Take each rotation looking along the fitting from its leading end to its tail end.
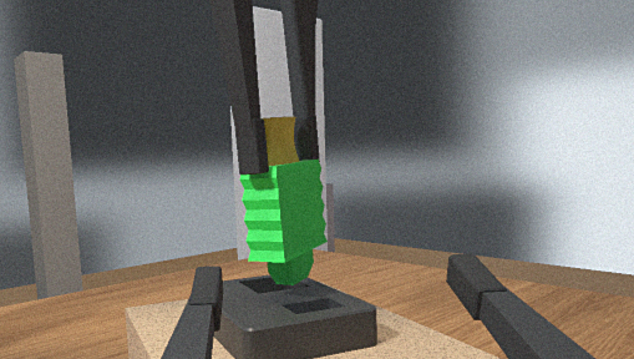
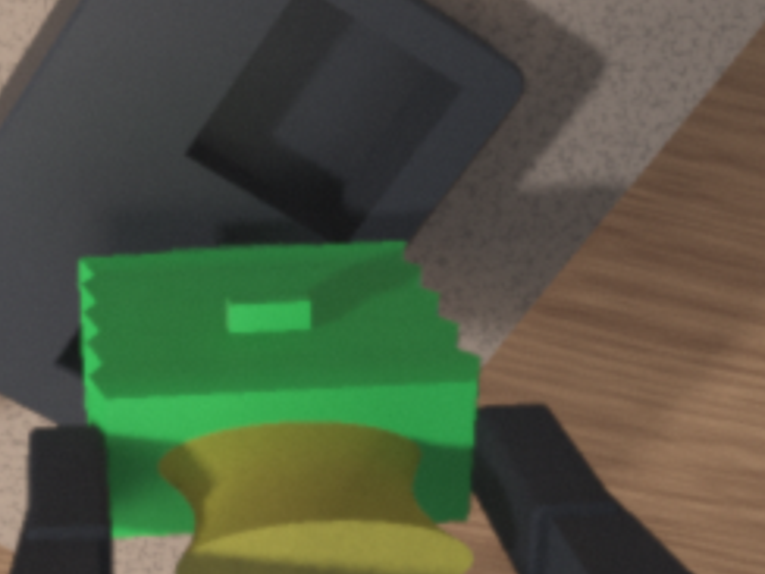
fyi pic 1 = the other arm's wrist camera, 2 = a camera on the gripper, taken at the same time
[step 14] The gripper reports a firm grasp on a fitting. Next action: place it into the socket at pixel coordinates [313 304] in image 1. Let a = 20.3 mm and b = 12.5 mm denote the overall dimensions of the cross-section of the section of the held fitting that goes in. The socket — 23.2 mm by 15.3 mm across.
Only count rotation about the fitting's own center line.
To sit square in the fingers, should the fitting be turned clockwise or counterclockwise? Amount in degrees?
0.0 degrees
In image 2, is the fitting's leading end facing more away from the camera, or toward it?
away
